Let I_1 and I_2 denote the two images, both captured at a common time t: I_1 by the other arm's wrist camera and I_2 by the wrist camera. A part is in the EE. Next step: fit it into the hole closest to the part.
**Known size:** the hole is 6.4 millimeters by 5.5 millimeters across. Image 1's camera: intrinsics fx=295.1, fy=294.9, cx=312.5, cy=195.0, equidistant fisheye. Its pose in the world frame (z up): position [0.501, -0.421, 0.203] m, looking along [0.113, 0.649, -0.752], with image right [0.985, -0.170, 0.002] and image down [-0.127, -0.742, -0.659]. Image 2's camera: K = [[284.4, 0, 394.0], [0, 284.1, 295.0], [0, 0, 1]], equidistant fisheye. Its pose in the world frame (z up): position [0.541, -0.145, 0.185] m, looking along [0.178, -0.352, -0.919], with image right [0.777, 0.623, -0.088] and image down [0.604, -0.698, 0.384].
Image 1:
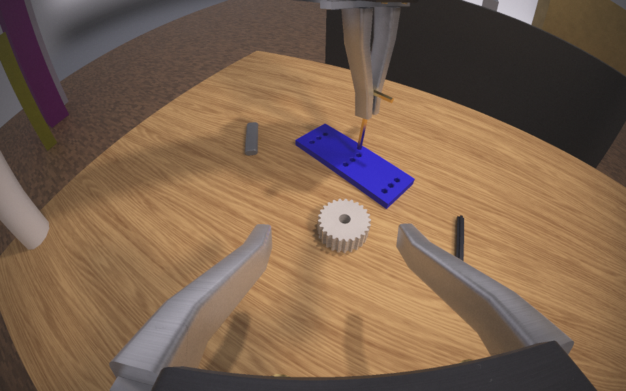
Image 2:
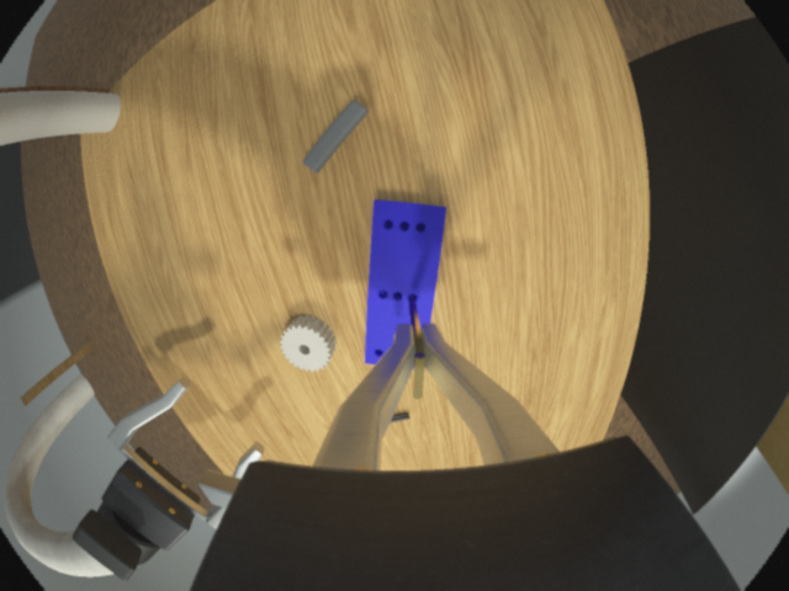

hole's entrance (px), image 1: (358, 154)
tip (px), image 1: (359, 148)
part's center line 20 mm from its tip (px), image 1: (362, 132)
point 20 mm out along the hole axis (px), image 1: (361, 139)
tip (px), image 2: (412, 301)
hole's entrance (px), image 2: (412, 298)
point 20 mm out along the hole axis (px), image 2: (411, 310)
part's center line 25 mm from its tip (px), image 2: (414, 320)
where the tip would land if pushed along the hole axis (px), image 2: (412, 297)
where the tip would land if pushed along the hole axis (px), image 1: (358, 154)
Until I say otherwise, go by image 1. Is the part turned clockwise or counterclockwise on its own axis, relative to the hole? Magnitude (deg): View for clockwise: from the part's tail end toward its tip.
Can't tell exactly from this view: somewhere between 15° clockwise and 24° counterclockwise. A closer look or another angle would help.
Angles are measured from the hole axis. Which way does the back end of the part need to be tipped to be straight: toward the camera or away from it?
The back end needs to be tipped toward the camera.
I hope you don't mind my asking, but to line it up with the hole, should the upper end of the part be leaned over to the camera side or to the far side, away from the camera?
Camera side
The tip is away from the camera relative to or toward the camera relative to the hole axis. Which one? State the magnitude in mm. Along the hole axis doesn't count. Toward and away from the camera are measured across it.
away, 0.2 mm
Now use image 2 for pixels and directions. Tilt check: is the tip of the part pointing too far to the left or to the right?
left
